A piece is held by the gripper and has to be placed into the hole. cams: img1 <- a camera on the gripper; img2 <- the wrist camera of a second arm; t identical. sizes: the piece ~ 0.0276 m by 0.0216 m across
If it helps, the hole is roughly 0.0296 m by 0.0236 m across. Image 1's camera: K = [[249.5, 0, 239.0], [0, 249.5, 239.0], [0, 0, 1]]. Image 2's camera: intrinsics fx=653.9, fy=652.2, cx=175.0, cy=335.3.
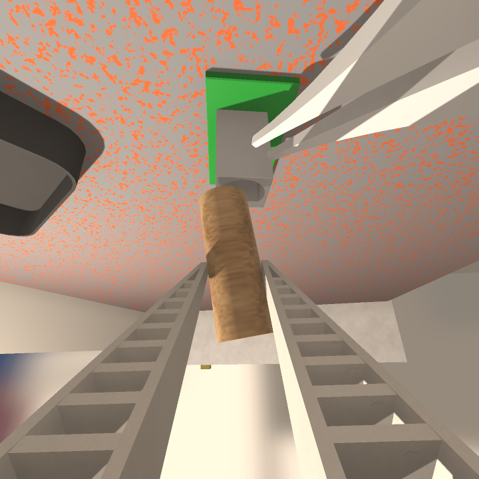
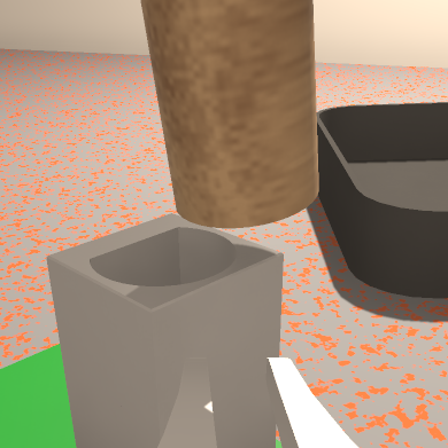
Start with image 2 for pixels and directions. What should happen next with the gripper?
Tilt the piece's tail end 6 deg right and 6 deg away from the camera, pivoting on its tip. Twist it 6 deg clockwise, as seen from its tail end. Move the piece 1.6 cm left. Then slide it straight in.
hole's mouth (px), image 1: x=242, y=193
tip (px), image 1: x=222, y=199
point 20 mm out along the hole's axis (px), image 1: x=242, y=221
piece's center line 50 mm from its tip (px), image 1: x=237, y=283
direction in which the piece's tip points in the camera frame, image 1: [-0.17, -0.91, 0.37]
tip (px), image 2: x=245, y=194
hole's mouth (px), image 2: x=163, y=253
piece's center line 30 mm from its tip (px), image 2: x=228, y=26
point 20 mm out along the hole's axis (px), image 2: x=157, y=154
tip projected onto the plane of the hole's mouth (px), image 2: x=244, y=250
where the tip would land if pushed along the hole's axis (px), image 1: x=222, y=183
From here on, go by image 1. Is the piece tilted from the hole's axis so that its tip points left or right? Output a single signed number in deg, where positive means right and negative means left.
-8
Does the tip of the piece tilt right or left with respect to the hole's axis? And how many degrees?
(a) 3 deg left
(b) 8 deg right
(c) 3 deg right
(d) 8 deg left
d
